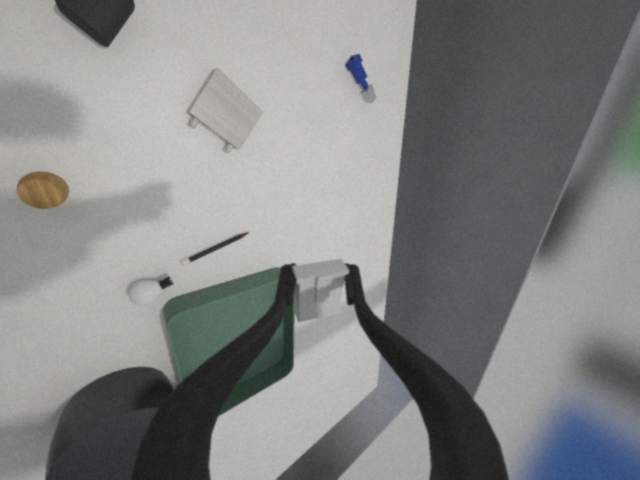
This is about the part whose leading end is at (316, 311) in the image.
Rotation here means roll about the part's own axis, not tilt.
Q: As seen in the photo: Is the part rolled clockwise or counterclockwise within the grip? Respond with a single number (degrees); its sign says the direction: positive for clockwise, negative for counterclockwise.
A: -18
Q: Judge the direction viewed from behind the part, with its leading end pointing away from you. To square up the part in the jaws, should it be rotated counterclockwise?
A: No
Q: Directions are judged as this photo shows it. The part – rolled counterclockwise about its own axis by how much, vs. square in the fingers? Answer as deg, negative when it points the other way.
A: 18
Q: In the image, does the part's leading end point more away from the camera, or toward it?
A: Away
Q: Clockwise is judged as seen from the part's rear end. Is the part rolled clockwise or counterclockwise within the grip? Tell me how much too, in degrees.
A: Counterclockwise, 18 deg
